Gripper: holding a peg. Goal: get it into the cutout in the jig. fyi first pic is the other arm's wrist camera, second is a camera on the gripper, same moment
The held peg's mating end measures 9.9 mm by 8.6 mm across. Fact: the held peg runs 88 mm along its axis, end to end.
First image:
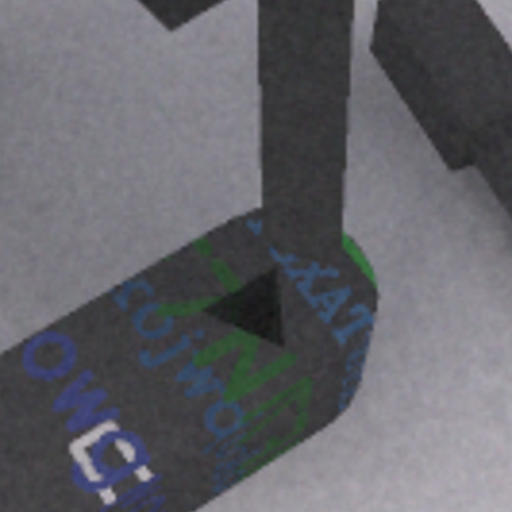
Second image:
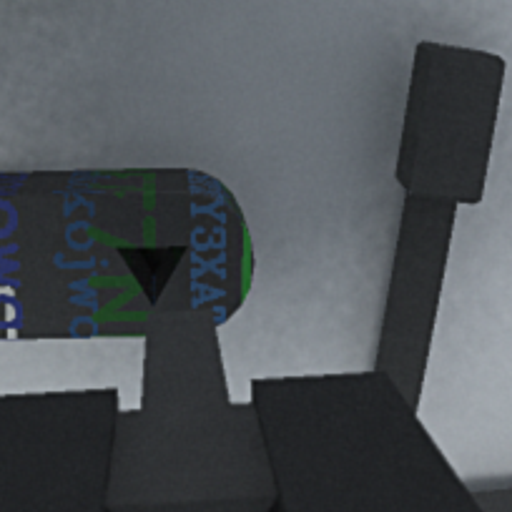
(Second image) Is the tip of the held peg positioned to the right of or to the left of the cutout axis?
right

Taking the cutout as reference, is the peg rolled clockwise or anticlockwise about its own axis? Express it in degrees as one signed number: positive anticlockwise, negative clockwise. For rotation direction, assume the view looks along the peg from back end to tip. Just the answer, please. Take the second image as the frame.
2.5

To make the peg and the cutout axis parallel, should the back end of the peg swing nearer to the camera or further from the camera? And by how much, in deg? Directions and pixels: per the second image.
5.2 degrees further

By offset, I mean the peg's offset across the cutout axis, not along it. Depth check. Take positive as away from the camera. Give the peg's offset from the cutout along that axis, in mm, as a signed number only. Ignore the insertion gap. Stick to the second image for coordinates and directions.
+4.3

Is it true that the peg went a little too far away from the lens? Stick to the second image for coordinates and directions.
Yes
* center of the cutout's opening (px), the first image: [253, 308]
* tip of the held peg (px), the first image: [310, 240]
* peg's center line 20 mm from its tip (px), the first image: [312, 141]
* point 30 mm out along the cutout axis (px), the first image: [264, 191]
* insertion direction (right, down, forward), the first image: [-0.02, 0.48, 0.88]
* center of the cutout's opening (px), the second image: [152, 267]
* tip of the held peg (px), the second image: [180, 328]
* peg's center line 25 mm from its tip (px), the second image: [183, 372]
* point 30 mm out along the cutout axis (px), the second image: [151, 322]
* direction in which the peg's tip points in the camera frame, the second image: [-0.06, -0.26, 0.96]
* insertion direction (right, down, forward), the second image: [-0.06, -0.35, 0.94]
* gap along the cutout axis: 20.5 mm
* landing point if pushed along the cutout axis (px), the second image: [178, 290]
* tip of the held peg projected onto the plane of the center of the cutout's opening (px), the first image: [299, 316]
